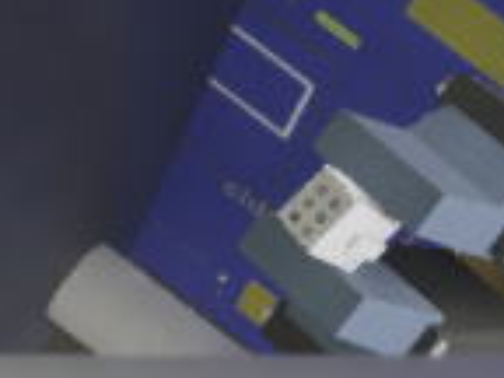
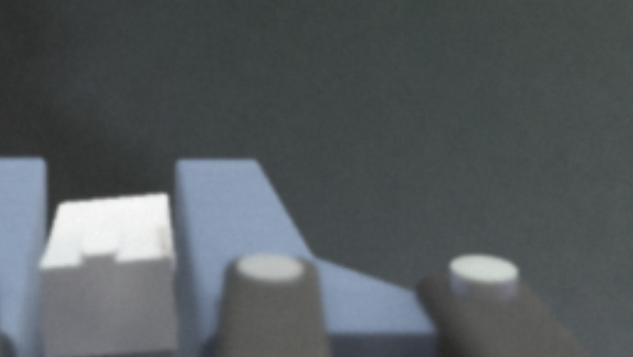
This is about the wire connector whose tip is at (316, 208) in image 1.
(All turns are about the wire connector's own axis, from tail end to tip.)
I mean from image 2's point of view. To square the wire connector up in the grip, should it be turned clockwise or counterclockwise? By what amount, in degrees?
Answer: 7° clockwise
